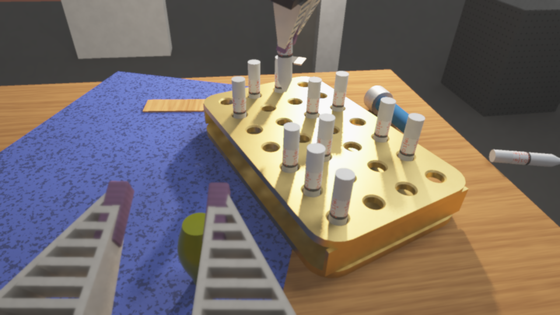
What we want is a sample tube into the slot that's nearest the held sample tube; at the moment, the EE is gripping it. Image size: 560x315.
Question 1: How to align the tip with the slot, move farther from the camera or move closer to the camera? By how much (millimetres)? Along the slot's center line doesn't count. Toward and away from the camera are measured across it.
farther, 1.6 mm
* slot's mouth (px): (284, 121)
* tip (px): (285, 91)
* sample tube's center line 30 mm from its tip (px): (285, 56)
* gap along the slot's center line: 29.4 mm
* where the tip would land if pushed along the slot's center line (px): (283, 122)
